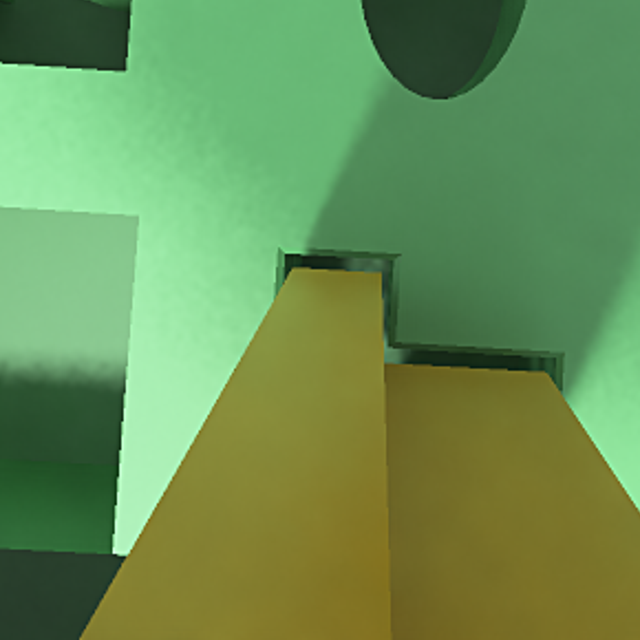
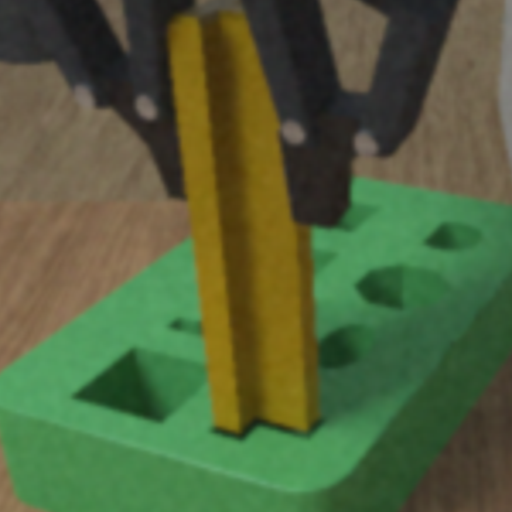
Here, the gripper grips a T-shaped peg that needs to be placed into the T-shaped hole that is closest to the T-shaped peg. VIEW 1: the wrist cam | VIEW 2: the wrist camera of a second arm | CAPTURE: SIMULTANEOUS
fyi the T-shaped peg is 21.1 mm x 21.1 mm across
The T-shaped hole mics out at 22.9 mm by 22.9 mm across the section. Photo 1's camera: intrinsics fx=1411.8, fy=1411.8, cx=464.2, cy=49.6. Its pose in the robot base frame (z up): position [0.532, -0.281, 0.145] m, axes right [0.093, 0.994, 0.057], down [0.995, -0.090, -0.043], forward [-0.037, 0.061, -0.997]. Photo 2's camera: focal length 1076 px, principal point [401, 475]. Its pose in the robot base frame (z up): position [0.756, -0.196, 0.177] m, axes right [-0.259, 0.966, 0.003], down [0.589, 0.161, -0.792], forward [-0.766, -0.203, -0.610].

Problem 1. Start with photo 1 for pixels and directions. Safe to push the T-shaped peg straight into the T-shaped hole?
Yes. It's lined up and straight, so slide it straight in.
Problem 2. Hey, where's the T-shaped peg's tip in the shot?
[413, 404]
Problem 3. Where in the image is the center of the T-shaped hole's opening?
[414, 403]
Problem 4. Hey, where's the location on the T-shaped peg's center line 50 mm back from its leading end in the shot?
[441, 621]
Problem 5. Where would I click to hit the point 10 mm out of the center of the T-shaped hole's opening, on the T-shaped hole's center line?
[417, 431]
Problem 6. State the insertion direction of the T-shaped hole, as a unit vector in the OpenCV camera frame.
[-0.06, 0.04, 1.00]
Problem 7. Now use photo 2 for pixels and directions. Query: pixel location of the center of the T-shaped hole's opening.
[275, 417]
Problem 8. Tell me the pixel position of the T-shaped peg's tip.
[275, 416]
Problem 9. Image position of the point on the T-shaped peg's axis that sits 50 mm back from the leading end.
[260, 223]
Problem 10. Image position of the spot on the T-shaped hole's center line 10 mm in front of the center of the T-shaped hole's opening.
[272, 382]
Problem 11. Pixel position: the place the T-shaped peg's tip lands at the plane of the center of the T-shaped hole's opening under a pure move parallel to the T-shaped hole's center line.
[275, 417]
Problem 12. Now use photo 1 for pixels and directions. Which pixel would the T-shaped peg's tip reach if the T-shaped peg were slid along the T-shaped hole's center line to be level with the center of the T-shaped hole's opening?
[413, 403]
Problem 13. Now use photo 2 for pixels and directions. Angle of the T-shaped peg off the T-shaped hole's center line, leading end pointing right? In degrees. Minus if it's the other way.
0
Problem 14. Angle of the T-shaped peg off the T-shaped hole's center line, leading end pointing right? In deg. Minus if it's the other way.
0
